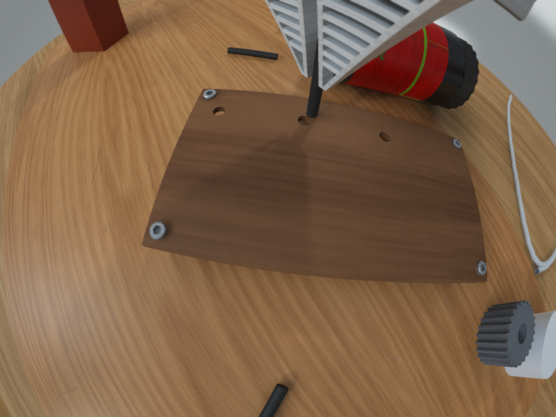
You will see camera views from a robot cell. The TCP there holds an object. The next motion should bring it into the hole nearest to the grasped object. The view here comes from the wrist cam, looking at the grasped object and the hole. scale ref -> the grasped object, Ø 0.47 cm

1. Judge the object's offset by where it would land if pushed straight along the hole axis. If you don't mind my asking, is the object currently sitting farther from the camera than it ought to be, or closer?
farther
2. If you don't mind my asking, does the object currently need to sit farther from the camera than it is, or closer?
closer
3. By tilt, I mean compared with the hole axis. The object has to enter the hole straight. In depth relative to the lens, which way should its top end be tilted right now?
Toward the lens
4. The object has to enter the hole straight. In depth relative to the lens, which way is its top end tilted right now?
Away from the lens
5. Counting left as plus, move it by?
2.5 mm
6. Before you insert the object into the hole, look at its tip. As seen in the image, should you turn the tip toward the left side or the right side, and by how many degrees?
The left side, 2 degrees
